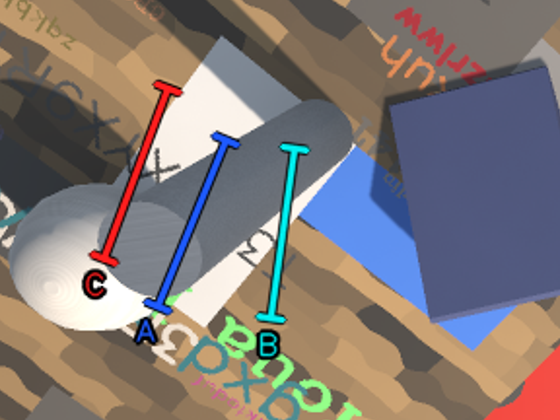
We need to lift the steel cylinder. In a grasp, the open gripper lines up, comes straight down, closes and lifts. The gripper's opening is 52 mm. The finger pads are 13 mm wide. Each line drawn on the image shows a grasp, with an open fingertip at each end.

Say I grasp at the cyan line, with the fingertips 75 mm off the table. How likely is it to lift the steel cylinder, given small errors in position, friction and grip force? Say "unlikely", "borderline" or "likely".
unlikely
